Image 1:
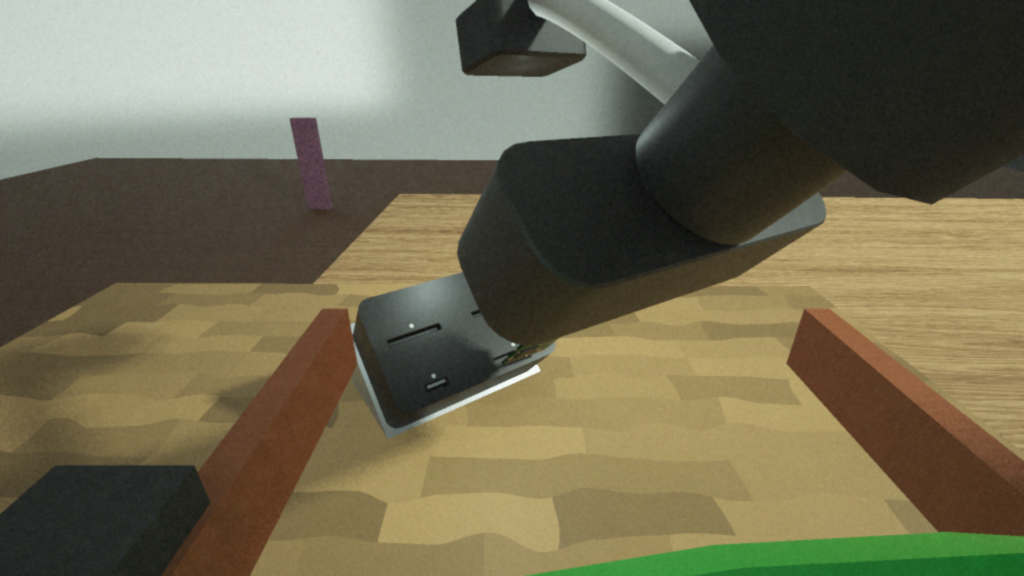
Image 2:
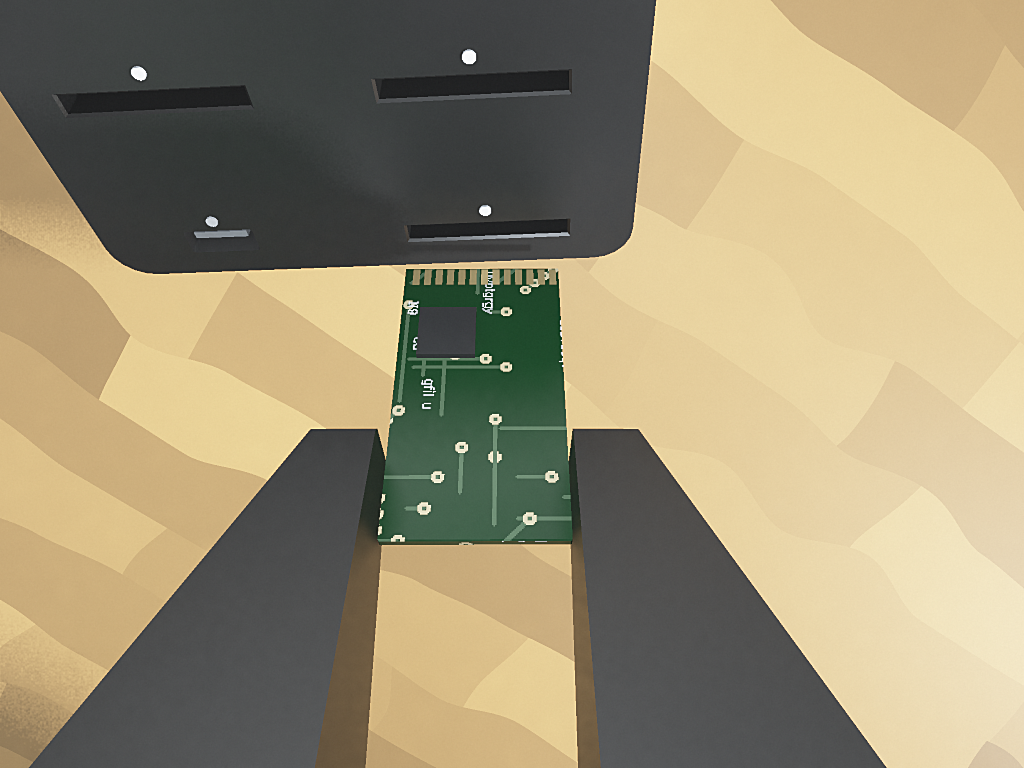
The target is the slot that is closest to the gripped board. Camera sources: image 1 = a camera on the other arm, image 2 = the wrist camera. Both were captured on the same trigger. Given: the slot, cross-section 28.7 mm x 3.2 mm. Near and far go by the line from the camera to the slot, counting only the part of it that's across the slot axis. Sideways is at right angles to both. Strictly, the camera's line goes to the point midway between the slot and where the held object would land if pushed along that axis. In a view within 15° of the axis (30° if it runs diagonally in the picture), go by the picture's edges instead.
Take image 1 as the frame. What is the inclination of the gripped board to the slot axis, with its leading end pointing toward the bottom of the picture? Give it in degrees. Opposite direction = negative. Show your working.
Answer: Leading end at [522, 356]
10 mm back along its center line: [530, 349]
If it were straight, that would be at [530, 349]
The difference has a component of 0.2 px toward the bottom of the picture
At about 1.95 px/mm, that's 0.2 / 1.95 = 0.1 mm
Its rear end leans asin(0.1 / 10) = 1° that way, so its leading end points toward the top of the picture
=> -1
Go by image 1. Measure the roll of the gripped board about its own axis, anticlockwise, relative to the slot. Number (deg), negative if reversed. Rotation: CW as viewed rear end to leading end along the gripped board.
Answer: -3
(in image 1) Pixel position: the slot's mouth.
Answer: [516, 352]
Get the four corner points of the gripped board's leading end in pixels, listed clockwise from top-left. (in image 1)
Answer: [500, 362], [542, 347], [543, 350], [501, 365]
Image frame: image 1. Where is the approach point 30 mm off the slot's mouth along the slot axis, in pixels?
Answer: [539, 331]
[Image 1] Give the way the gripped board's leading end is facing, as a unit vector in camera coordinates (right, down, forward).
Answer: [-0.37, 0.45, 0.81]
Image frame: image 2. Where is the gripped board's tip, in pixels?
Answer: [482, 271]
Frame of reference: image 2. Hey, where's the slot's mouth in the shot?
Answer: [487, 230]
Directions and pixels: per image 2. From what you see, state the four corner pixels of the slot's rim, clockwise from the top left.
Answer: [406, 227], [567, 220], [567, 234], [409, 240]
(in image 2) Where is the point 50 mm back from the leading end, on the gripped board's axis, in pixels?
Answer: [475, 530]
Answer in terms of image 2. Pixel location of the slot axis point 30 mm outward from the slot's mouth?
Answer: [483, 363]
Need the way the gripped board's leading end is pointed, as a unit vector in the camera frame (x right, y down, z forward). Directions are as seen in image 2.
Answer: [0.00, -0.82, 0.58]
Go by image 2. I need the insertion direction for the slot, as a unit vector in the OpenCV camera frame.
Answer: [0.00, -0.81, 0.59]
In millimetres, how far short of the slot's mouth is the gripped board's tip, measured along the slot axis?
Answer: 6.0 mm
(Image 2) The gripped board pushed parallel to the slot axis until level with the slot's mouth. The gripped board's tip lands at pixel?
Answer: [483, 247]
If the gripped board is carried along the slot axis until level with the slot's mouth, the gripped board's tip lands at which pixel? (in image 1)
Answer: [518, 360]
